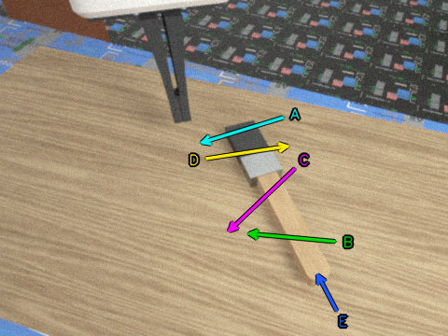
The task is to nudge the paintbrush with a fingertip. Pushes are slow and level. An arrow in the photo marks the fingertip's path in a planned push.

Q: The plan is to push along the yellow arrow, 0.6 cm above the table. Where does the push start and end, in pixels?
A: From [206, 158] to [287, 146]

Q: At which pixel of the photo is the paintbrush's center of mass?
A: [269, 184]

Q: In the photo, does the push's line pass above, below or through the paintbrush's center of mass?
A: Above it

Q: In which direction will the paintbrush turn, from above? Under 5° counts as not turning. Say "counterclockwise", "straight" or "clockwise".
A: clockwise
